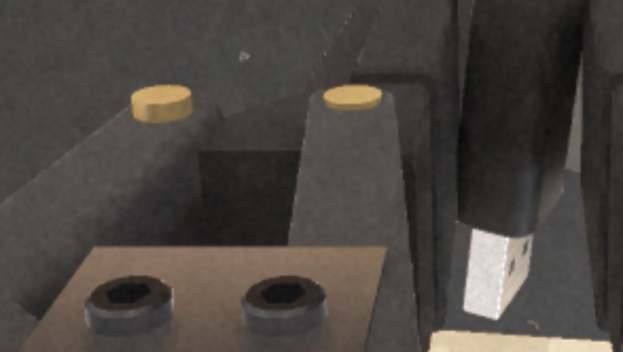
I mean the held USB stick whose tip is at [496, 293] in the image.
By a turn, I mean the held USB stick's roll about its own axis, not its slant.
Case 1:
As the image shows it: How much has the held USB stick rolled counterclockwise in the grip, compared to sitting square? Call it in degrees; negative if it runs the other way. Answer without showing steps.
-18
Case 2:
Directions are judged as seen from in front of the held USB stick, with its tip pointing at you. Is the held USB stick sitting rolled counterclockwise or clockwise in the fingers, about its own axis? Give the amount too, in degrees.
counterclockwise, 18 degrees
